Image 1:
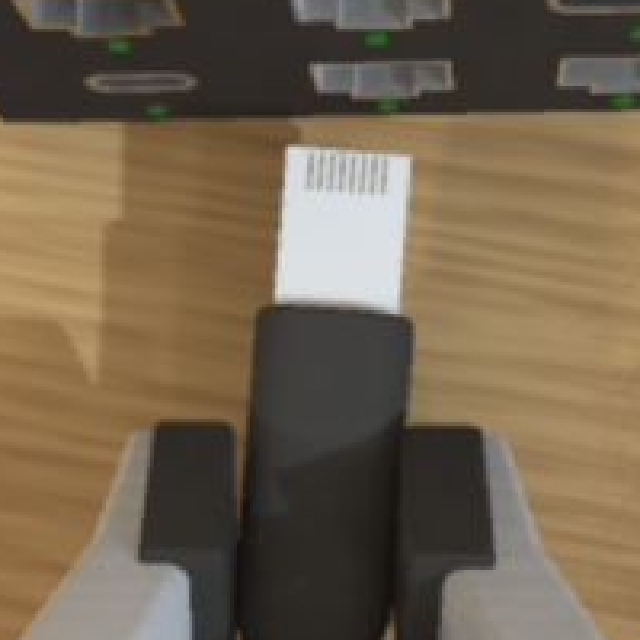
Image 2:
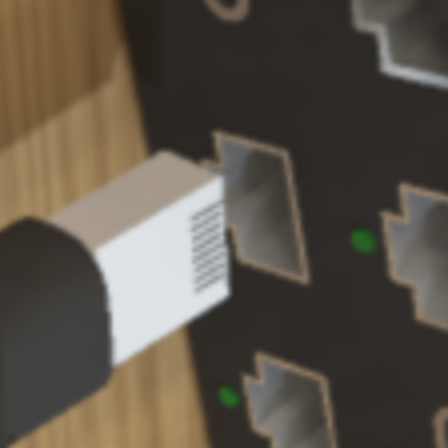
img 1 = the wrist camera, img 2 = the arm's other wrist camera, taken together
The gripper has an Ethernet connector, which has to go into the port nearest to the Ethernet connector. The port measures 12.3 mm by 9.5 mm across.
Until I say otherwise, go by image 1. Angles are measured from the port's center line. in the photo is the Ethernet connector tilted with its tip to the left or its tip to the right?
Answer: right
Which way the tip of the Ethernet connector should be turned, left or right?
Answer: It should be turned to the left.
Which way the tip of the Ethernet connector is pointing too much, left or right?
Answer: It points too much to the right.
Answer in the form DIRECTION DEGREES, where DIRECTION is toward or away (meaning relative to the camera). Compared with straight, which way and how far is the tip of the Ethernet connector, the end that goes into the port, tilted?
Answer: toward 3
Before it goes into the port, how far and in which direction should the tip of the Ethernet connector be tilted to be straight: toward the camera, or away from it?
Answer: 3° away from the camera
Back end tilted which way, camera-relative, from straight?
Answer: Away from the camera.
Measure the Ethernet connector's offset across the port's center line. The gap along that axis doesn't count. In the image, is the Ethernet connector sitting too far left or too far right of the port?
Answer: Left
